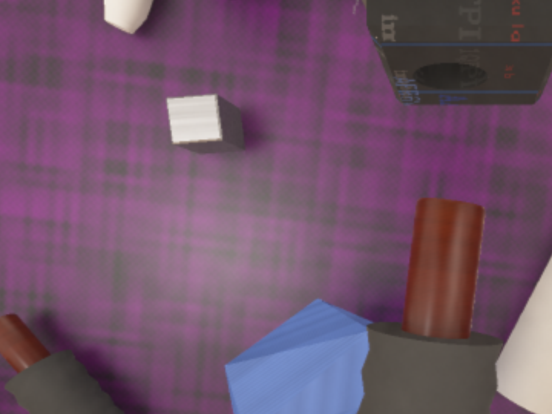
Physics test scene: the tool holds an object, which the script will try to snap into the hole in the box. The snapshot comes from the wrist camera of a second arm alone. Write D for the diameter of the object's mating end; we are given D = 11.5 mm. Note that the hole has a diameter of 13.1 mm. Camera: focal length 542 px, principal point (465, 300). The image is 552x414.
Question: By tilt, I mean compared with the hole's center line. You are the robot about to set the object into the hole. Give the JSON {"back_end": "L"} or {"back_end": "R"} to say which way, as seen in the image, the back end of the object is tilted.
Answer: {"back_end": "L"}
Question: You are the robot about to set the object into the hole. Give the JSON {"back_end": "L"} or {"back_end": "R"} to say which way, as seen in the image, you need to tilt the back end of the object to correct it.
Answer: {"back_end": "R"}
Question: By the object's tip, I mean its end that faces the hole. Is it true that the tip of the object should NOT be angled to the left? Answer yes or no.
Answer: no
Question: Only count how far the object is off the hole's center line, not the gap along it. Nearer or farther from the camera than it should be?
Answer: nearer
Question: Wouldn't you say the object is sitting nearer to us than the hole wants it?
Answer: Yes
